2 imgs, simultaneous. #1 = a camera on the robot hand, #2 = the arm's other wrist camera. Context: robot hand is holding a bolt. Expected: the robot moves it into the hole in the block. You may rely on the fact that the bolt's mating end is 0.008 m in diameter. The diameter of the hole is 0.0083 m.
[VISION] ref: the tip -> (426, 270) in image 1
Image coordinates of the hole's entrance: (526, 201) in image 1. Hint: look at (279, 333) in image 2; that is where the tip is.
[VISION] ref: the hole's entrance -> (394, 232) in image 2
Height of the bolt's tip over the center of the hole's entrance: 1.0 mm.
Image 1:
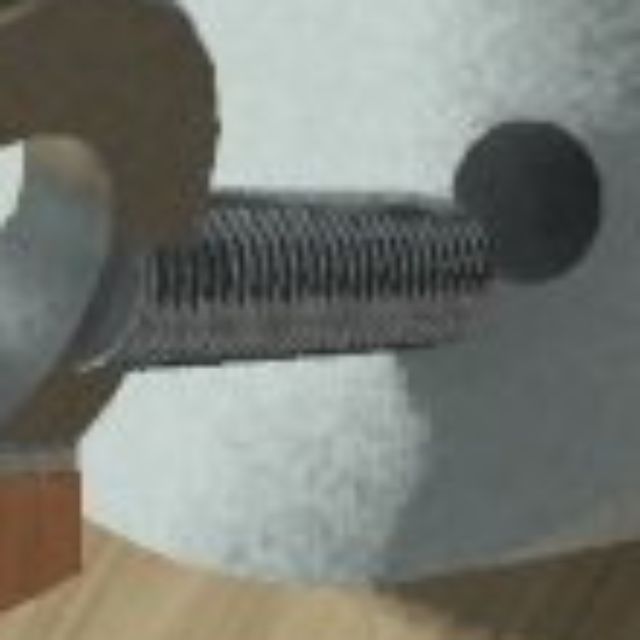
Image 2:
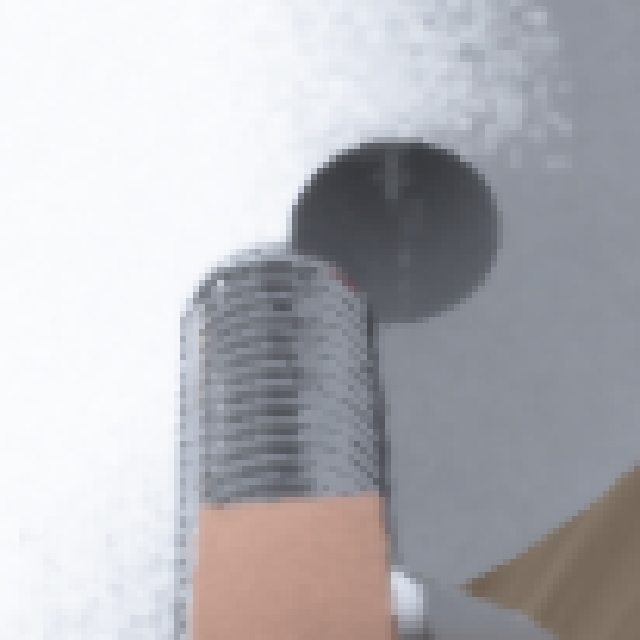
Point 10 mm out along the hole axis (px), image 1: (438, 197)
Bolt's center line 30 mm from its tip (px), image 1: (92, 279)
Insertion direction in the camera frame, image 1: [0.32, 0.02, 0.95]
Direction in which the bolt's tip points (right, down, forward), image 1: [0.35, 0.00, 0.94]
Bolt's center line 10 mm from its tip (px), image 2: (284, 470)
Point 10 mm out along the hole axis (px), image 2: (415, 359)
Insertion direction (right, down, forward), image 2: [0.09, -0.39, 0.92]
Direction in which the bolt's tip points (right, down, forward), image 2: [0.12, -0.41, 0.90]
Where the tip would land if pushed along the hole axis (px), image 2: (277, 321)
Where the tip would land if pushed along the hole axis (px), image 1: (434, 270)
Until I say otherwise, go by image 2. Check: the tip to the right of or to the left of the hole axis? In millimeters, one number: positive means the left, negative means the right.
+5.0
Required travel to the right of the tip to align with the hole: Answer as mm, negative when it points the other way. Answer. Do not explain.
+5.0
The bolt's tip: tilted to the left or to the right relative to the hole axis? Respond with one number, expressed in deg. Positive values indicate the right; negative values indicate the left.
+2
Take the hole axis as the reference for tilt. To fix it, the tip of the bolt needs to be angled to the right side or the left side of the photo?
It needs to be angled to the left side.
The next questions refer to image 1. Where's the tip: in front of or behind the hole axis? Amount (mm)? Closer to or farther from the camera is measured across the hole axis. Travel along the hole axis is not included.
Behind, 4.9 mm
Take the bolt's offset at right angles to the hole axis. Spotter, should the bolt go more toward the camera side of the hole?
Yes
